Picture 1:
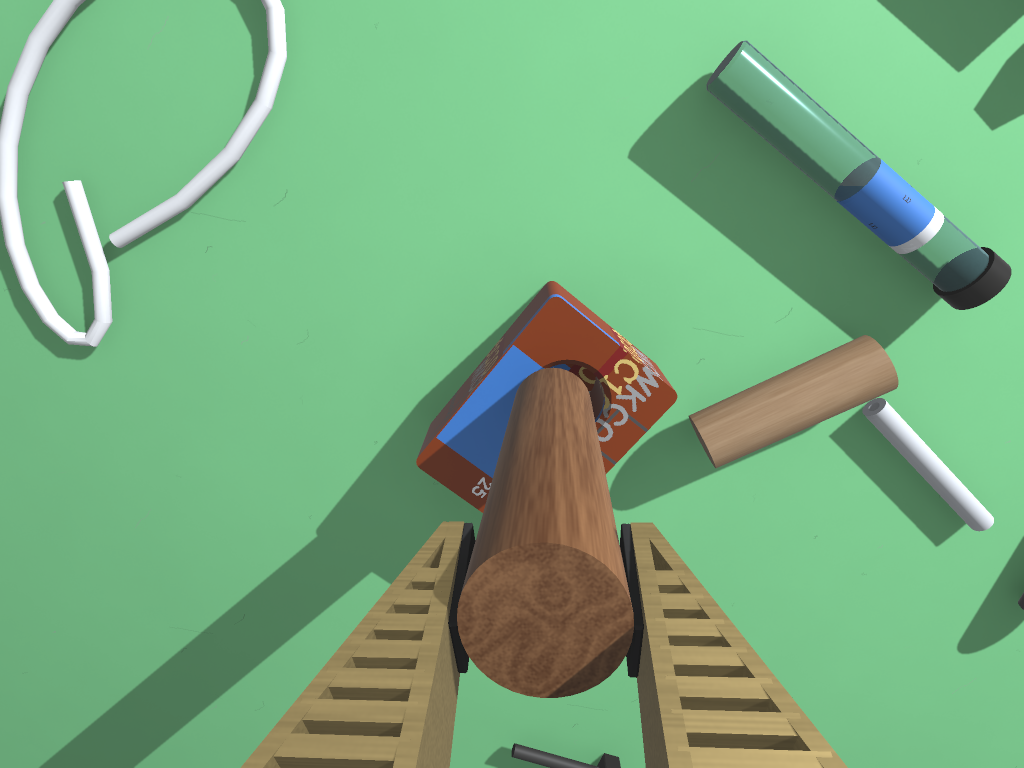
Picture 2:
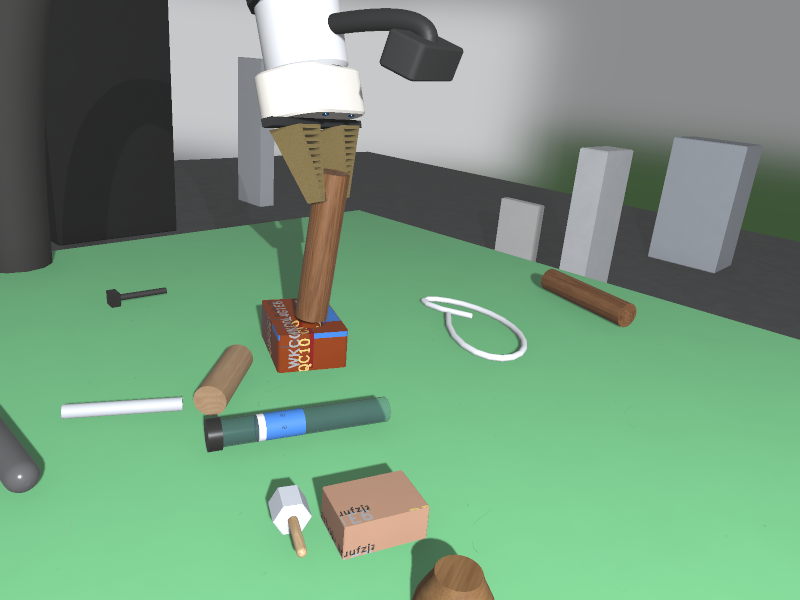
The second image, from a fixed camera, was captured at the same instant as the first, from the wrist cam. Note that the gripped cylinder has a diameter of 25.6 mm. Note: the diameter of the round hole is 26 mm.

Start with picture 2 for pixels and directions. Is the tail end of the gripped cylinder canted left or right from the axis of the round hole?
right
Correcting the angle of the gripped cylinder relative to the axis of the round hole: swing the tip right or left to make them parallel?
right
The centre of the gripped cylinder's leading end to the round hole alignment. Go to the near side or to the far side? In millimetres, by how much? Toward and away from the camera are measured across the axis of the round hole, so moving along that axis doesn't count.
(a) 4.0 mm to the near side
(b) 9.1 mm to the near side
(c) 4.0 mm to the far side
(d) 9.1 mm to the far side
a
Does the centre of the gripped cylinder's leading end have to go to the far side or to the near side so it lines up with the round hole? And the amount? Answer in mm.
near side, 4.0 mm
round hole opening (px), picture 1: (566, 402)
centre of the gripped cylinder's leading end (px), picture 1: (552, 405)
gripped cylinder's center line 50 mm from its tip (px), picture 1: (550, 458)
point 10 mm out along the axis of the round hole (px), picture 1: (568, 413)
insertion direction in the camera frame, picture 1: [0.02, -0.32, 0.95]
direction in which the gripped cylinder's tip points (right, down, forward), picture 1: [0.08, -0.23, 0.97]
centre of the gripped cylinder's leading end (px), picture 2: (311, 316)
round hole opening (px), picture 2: (307, 320)
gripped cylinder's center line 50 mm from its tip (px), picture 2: (320, 257)
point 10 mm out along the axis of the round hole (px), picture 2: (307, 309)
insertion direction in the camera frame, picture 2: [-0.08, 0.94, 0.34]
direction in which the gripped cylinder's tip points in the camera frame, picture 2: [-0.19, 0.92, 0.33]
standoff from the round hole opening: 2.4 mm
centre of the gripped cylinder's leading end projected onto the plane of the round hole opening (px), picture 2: (311, 318)
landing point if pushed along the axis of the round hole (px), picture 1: (552, 402)
